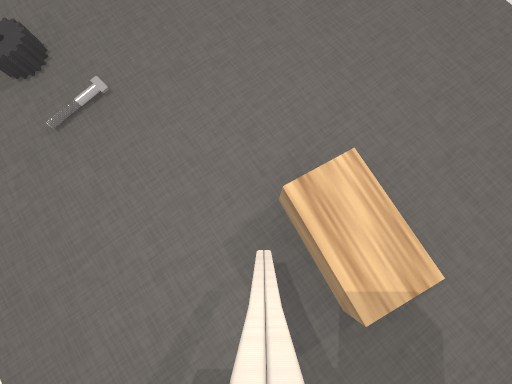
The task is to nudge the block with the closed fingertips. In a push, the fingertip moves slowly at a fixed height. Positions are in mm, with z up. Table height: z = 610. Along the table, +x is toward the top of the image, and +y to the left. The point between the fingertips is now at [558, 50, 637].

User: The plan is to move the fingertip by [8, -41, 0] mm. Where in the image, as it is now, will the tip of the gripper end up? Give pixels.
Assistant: [347, 235]

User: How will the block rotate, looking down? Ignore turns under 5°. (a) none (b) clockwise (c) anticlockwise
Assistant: a

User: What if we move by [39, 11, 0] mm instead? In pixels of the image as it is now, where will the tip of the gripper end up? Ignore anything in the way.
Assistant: [242, 175]
